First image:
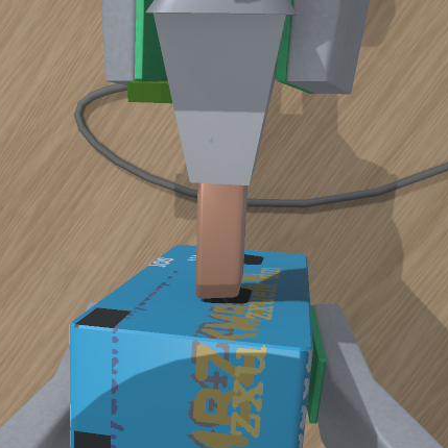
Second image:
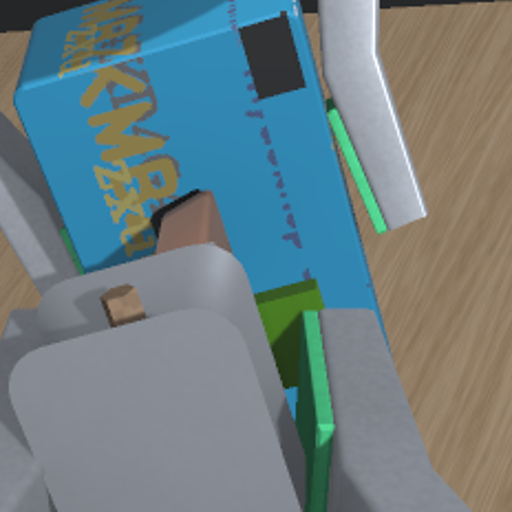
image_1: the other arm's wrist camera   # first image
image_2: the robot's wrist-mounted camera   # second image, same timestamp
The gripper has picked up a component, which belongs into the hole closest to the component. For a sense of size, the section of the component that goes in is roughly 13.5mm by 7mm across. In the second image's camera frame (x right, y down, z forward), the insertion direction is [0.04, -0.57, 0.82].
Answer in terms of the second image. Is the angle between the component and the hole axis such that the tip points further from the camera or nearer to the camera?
further
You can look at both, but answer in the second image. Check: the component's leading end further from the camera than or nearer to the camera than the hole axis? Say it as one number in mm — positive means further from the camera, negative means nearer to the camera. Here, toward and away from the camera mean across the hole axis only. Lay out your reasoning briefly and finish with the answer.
The second image: tip at (200, 244), hole at (189, 242)
The first image: tip at (221, 284), hole at (229, 294)
Let g be the gap along the axis, d the offset away from the second image's camera, and s the offset to the right in the second image
s ≈ 1.3 mm
In the second image it looks 0.3 mm out along the axis: 0.53 g + 0.85 d - 0.01 s = 0.3
In the first image it looks 1.7 mm out along the axis: 0.97 g + 0.22 d + 0.09 s = 1.7
Solving: g = 1.8 mm, d = -0.8 mm
=> -0.8
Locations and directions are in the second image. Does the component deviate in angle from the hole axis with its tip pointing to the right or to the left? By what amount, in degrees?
right, 3°
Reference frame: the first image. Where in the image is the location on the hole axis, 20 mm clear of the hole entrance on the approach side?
(236, 178)
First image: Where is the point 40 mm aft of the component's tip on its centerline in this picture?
(229, 32)
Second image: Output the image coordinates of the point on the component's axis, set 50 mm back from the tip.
(176, 461)
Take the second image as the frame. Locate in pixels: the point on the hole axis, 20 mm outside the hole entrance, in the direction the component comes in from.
(189, 338)
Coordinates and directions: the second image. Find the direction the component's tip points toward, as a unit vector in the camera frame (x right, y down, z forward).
[0.09, -0.41, 0.91]
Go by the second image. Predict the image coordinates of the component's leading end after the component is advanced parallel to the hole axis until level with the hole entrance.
(200, 237)
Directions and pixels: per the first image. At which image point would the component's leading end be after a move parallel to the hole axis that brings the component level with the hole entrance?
(220, 294)
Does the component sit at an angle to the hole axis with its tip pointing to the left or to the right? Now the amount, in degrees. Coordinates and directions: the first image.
right, 2°
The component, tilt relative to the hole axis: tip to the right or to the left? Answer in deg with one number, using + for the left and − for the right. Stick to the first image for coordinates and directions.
-2
